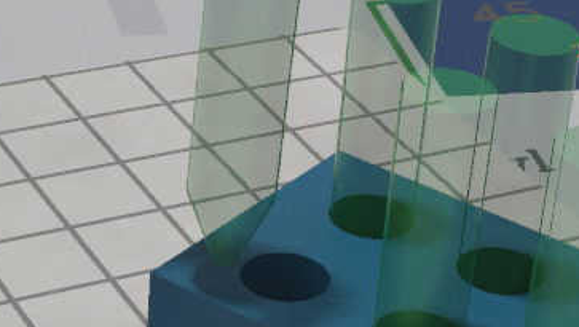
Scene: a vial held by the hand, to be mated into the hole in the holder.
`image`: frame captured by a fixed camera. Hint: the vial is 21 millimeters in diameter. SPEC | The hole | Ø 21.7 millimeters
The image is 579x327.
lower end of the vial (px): (224,260)
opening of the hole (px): (284,276)
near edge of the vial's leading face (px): (223,266)
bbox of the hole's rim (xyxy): [239, 252, 330, 301]
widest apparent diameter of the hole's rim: 91 px
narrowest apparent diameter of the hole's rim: 49 px
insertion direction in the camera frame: [-0.08, 0.86, 0.51]
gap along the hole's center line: 4.5 mm
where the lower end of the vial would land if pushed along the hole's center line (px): (222,276)
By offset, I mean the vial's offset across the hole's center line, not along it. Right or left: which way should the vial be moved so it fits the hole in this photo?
right
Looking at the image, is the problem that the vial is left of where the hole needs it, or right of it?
It's left of it.
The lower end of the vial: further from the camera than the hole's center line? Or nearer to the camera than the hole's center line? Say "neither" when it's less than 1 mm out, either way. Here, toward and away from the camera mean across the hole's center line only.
nearer
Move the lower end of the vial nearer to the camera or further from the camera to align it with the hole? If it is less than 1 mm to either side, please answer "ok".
further
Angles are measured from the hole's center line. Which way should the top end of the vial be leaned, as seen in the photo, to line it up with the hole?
Left
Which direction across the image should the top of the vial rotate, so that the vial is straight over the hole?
Left
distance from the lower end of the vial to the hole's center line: 14.8 mm
